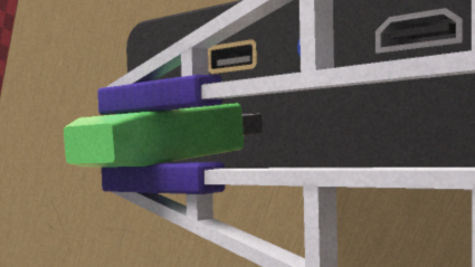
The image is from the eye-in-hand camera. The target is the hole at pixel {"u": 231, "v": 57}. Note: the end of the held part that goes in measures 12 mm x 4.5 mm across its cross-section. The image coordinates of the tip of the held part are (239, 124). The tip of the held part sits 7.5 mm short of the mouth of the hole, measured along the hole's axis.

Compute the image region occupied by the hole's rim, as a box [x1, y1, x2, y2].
[210, 43, 252, 69]

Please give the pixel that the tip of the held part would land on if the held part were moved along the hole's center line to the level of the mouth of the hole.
(258, 123)

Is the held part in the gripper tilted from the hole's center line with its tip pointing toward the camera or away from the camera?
away

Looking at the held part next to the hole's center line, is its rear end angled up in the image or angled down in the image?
down

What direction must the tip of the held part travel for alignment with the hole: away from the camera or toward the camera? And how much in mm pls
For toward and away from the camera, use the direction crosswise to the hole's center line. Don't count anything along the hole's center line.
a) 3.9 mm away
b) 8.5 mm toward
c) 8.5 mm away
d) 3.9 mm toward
c

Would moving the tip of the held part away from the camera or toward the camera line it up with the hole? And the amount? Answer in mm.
away, 8.5 mm

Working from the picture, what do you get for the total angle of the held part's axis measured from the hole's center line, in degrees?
4°
